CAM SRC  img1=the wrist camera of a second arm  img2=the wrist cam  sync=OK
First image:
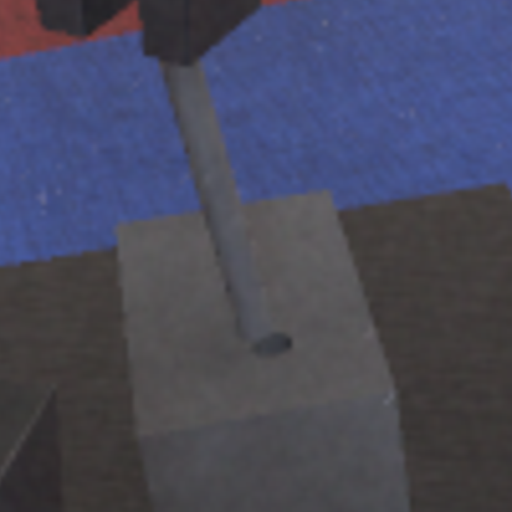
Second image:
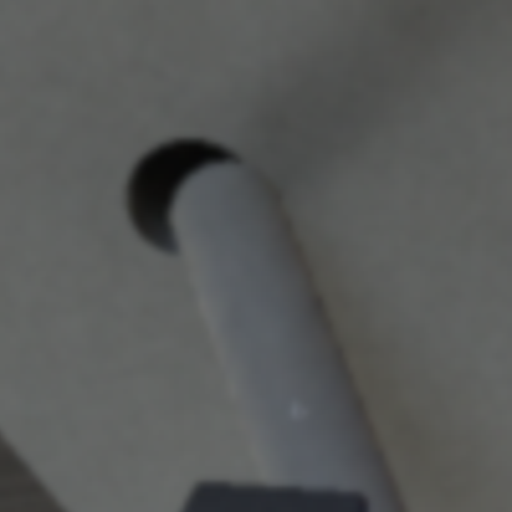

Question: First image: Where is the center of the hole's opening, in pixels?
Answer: [270, 344]

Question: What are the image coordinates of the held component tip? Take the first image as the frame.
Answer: [258, 331]

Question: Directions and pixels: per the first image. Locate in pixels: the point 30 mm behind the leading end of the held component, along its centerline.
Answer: [203, 144]

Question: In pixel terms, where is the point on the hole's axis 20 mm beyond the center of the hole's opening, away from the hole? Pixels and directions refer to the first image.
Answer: [251, 227]

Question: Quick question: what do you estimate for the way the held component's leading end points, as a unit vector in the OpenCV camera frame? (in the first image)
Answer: [0.20, 0.84, 0.51]

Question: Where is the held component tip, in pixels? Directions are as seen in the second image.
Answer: [227, 213]

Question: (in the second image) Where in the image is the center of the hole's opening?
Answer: [190, 198]

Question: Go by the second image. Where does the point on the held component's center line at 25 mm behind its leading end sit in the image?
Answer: [316, 450]

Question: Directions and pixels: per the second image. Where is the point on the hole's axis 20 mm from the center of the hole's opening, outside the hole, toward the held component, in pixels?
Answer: [191, 367]

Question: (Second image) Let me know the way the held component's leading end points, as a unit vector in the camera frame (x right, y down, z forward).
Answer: [-0.26, -0.55, 0.80]

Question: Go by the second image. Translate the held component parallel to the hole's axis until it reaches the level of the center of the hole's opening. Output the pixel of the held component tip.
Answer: [227, 198]

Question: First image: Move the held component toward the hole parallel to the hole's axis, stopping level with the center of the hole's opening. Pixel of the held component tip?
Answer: [260, 342]

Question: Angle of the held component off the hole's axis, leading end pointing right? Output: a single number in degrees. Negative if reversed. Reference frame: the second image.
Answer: -9

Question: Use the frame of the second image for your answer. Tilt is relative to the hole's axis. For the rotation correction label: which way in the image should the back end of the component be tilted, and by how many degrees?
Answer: Left, 9°

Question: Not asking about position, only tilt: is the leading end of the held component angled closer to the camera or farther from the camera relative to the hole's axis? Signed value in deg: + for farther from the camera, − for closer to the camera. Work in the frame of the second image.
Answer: -3

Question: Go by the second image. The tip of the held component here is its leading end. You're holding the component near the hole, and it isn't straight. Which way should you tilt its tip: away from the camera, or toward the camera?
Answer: away

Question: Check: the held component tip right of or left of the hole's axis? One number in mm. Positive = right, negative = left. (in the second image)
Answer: +1.9

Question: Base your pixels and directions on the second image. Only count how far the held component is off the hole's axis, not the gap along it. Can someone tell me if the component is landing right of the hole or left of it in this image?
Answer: It's landing right of it.
